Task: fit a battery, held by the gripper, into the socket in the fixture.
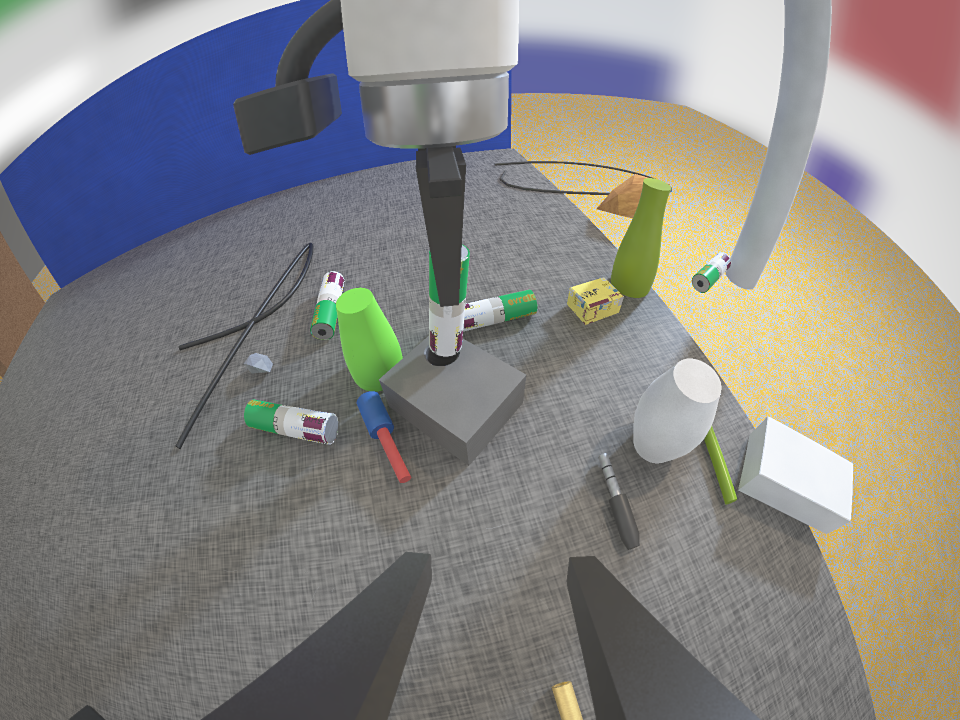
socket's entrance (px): [441, 352]
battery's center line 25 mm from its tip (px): [446, 315]
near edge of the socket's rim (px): [443, 365]
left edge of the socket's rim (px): [425, 354]
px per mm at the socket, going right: 1.5
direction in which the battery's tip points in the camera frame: [-0.09, 0.66, 0.75]
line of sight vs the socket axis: 41°
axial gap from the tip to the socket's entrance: 7.5 mm
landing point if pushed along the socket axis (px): [446, 352]
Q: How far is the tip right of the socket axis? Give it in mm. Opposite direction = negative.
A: 3.0
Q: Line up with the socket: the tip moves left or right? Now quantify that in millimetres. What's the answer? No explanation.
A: left, 3.0 mm
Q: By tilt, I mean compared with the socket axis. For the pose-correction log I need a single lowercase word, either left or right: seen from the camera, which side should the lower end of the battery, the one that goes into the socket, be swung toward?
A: right
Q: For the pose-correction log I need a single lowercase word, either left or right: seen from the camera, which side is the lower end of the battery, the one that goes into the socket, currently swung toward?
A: left
